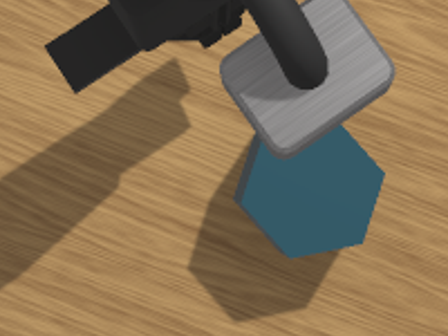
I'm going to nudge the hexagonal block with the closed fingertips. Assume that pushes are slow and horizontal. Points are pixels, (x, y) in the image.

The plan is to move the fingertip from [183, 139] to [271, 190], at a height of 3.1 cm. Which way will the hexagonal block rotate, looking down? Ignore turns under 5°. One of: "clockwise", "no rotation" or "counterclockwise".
counterclockwise
